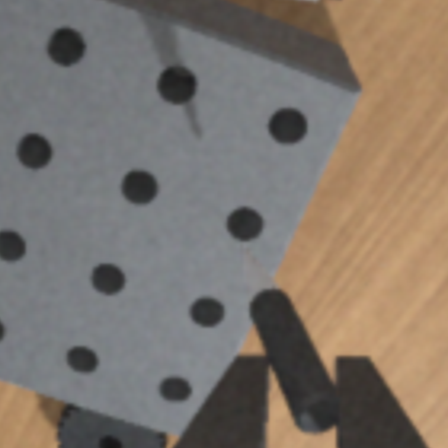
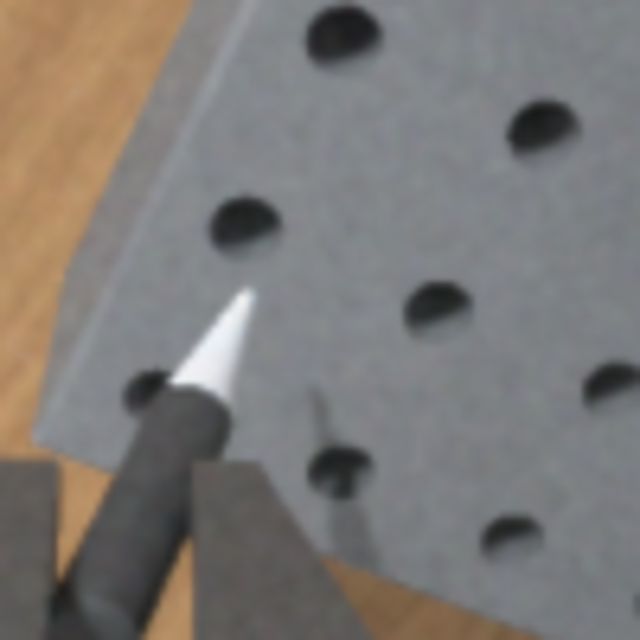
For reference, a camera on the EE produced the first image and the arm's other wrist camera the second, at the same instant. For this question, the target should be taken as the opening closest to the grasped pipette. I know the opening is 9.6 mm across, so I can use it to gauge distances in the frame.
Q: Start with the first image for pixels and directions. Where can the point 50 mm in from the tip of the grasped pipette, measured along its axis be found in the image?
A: (297, 366)
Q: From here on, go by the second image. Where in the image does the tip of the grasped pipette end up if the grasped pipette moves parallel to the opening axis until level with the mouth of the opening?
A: (247, 239)
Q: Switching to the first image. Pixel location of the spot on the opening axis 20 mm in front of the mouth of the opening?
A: (243, 260)
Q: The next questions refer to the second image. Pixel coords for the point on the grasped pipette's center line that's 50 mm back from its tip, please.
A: (134, 539)
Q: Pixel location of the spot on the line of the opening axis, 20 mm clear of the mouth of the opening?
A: (247, 305)
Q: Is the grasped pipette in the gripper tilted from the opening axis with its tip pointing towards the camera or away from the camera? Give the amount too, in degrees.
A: away, 0.9°
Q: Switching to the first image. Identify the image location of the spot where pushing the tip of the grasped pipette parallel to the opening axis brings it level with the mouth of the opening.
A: (243, 219)
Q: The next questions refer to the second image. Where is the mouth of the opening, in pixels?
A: (246, 230)
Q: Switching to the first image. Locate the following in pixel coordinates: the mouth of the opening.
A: (244, 224)
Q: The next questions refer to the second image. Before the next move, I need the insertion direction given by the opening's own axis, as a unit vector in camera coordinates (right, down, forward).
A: [0.06, -0.52, 0.85]
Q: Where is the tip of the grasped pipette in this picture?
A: (248, 295)
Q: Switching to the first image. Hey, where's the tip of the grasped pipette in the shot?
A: (242, 246)
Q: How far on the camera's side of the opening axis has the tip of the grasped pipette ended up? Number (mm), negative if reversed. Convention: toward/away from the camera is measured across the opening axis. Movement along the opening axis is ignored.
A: 1
